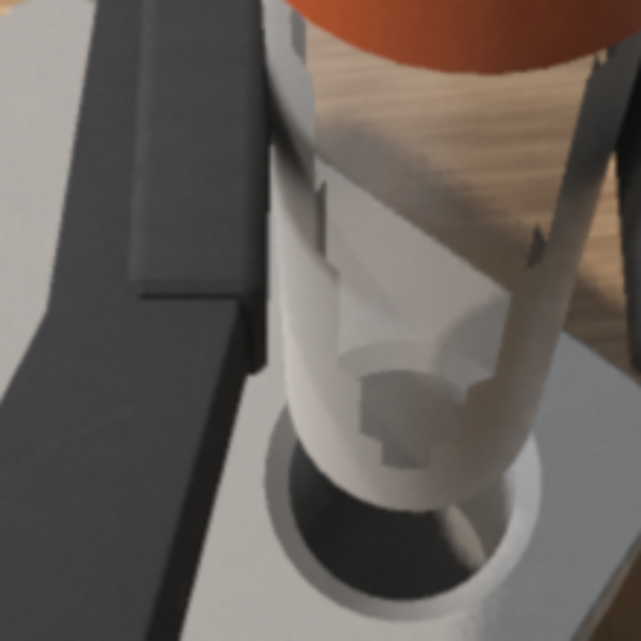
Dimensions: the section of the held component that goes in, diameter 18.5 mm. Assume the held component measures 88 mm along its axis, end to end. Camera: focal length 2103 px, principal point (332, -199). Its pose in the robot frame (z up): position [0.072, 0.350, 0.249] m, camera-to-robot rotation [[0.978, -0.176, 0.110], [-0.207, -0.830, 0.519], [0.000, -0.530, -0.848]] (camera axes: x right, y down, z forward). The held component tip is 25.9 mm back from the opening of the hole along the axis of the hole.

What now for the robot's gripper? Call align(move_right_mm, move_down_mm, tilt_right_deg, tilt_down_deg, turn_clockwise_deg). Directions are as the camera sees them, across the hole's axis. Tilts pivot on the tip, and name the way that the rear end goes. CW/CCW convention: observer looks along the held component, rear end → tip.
align(0.0, 0.0, 0, 0, 0)
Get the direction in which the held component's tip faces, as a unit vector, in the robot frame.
[0.00, 0.00, -1.00]
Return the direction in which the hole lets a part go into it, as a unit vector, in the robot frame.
[0.00, 0.00, -1.00]
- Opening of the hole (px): (402, 476)
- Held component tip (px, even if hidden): (412, 385)
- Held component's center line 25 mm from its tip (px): (425, 269)
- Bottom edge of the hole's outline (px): (404, 596)
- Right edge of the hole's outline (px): (516, 476)
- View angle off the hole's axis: 14 degrees
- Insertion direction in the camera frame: [0.00, 0.53, 0.85]
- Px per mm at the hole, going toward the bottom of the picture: 12.1
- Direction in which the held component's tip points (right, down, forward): [0.00, 0.53, 0.85]
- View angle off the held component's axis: 17 degrees
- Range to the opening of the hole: 18.6 cm
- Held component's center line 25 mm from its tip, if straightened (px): (425, 269)
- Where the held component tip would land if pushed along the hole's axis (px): (402, 476)
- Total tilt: 0 degrees
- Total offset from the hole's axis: 0 mm
